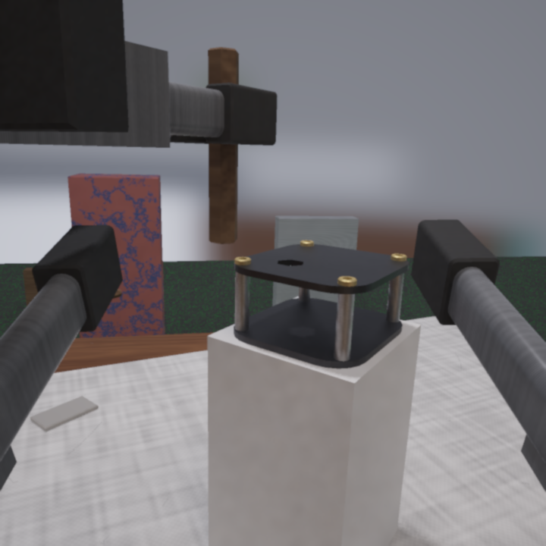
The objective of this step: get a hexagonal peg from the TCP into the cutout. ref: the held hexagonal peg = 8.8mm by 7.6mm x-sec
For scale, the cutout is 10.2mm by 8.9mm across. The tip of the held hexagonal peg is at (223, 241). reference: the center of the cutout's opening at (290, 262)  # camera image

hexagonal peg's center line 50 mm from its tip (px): (223, 59)
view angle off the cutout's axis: 77°
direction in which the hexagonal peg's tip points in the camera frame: [-0.03, 0.97, 0.25]
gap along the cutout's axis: 0.0110 m
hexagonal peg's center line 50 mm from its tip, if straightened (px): (223, 59)

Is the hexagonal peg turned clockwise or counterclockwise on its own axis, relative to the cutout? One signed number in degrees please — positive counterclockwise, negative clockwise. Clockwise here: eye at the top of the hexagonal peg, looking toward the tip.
0

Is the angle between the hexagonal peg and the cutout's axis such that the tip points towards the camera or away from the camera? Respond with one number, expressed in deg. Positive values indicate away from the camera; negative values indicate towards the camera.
0

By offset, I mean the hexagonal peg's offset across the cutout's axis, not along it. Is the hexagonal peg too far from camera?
No

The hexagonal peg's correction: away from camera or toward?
Away from the camera.
